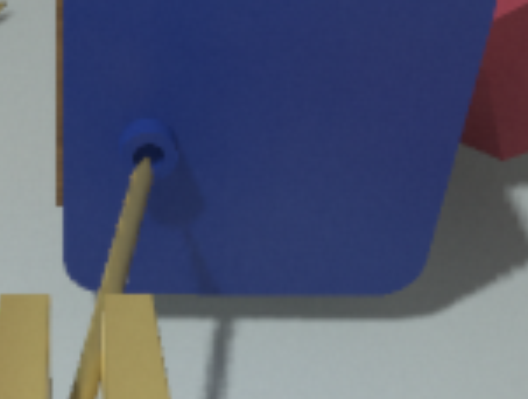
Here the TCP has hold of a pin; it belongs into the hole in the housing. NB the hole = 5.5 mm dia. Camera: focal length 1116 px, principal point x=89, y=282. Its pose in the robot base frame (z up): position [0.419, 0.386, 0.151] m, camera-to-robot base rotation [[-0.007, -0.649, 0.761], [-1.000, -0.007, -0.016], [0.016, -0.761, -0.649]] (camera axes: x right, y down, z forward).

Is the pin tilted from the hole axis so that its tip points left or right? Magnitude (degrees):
11° right
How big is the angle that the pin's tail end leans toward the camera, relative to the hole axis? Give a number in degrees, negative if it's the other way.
+2
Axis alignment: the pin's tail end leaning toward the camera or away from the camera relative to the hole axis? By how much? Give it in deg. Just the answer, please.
2° toward
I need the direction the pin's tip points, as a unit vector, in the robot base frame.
[0.98, -0.19, -0.01]
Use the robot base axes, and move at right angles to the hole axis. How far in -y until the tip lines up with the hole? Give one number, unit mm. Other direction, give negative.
+0.3
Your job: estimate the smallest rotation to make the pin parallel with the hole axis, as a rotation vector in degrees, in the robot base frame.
[0, 0, 11]
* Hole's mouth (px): x=148, y=157
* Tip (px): x=147, y=158
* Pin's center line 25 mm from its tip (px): x=123, y=247
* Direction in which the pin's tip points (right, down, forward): [0.19, -0.63, 0.75]
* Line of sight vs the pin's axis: 34°
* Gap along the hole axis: 1.3 mm
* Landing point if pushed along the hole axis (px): x=147, y=154
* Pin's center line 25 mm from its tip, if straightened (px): x=155, y=250
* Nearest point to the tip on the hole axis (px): x=149, y=161
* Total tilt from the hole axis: 11°
